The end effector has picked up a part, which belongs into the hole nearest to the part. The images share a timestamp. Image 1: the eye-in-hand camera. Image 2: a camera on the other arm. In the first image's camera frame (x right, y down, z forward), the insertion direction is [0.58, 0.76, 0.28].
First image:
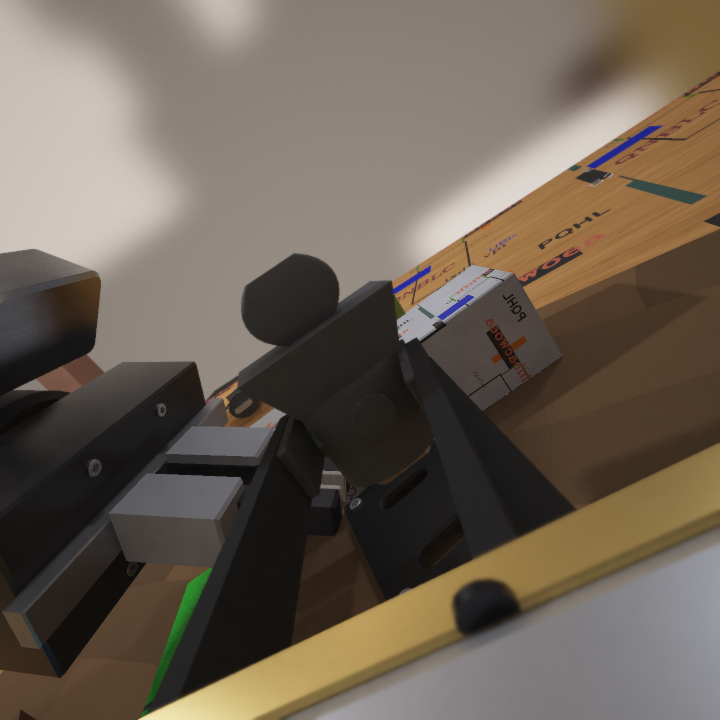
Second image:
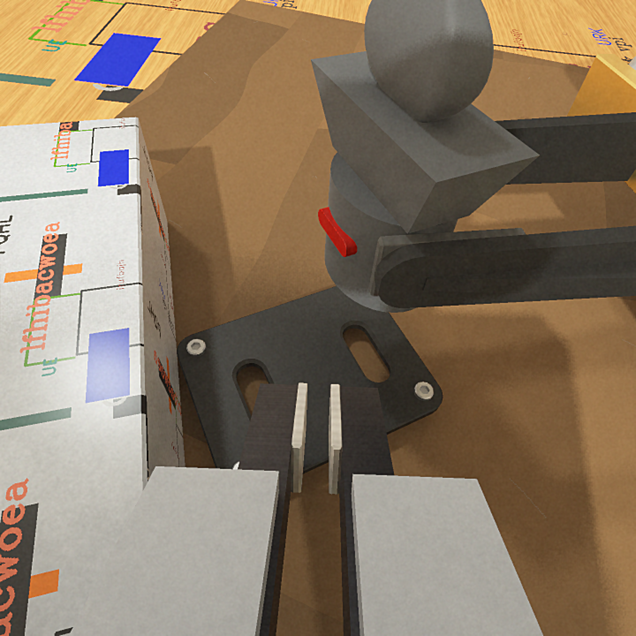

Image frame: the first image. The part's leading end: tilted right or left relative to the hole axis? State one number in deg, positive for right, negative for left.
-3
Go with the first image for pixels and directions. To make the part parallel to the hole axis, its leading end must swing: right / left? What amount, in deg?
right, 3 degrees
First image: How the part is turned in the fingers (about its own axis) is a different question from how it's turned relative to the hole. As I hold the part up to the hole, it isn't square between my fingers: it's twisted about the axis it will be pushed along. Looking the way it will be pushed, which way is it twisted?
Counterclockwise
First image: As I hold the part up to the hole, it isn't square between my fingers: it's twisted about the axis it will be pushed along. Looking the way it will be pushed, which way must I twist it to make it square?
Clockwise
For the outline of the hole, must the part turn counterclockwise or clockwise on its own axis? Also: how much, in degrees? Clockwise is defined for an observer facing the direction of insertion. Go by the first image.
counterclockwise, 1 degree
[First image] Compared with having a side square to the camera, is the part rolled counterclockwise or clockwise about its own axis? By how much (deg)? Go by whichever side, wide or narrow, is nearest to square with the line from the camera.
counterclockwise, 3 degrees
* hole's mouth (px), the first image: (445,537)
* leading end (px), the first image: (404,464)
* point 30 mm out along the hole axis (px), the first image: (385,463)
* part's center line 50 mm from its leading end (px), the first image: (295,306)
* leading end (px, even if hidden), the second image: (374,283)
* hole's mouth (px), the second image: (366,350)
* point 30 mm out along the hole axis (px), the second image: (386,283)
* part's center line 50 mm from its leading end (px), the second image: (420,60)
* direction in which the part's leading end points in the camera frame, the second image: [-0.04, 0.62, 0.78]
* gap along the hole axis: 25.9 mm
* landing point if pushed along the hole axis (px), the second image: (359,340)
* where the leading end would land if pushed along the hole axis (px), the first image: (455,528)
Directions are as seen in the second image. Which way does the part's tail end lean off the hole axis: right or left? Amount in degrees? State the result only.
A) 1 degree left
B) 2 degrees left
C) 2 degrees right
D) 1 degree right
B
